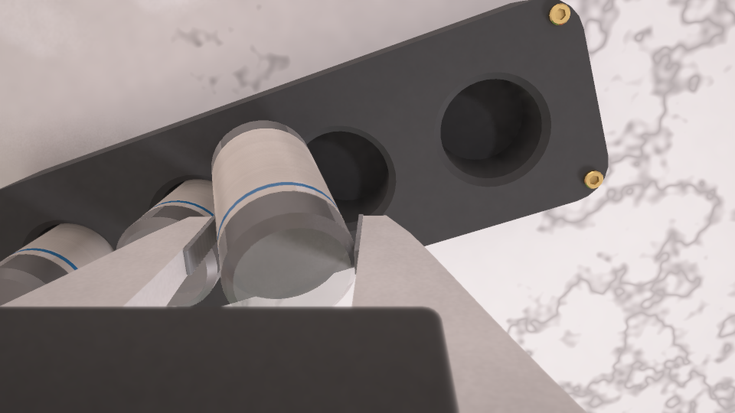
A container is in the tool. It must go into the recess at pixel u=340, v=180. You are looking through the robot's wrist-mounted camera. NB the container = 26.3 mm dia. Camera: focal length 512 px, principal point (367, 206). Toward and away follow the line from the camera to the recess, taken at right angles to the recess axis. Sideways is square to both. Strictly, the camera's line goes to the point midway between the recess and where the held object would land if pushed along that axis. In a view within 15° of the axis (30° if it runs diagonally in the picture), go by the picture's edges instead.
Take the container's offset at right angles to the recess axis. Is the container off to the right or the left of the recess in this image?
The left

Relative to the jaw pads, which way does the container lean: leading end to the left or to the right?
left

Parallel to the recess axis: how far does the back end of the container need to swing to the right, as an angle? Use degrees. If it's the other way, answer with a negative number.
-21

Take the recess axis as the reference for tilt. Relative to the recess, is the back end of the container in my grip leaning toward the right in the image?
Yes

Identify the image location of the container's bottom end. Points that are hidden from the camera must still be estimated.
(261, 163)

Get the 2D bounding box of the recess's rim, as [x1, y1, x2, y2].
[292, 132, 388, 225]

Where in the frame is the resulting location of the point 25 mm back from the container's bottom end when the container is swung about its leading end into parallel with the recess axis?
(236, 193)

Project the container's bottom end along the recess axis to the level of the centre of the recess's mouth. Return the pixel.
(269, 154)

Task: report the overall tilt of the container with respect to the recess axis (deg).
21
